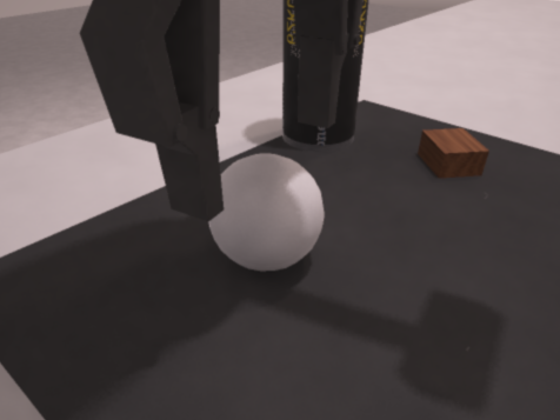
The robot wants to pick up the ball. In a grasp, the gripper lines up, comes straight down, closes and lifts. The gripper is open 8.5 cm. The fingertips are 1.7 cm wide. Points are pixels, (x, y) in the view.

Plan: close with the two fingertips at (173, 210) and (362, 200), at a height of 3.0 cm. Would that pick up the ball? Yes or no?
Yes
